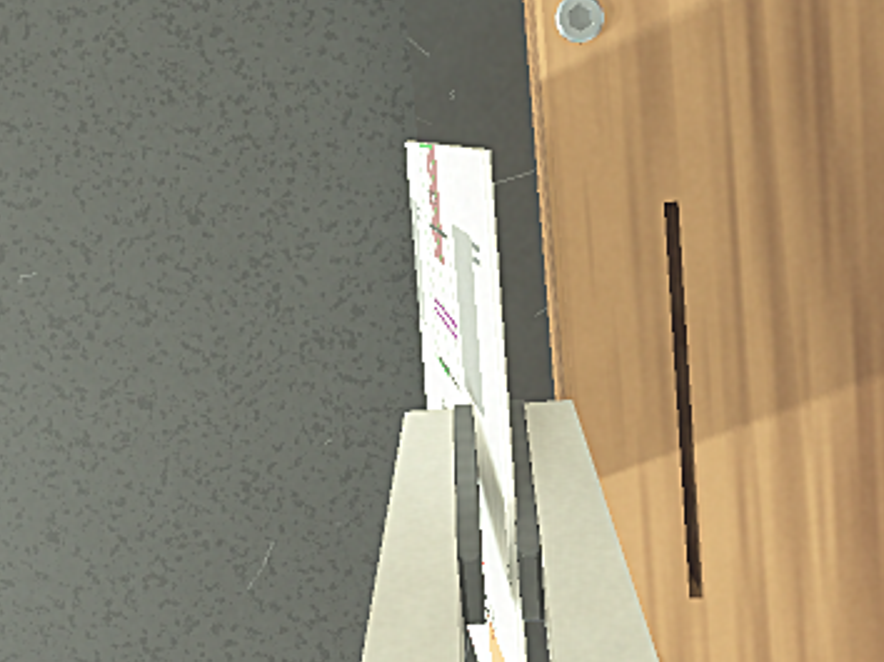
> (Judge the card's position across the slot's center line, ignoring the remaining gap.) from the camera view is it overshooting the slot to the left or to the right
to the left
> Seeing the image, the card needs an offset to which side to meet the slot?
The right
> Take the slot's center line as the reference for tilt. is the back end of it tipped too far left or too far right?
right
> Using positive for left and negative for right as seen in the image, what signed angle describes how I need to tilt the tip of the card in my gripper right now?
-6.0°
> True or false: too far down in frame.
False
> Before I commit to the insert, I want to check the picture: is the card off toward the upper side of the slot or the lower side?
It's off toward the upper side in the picture.
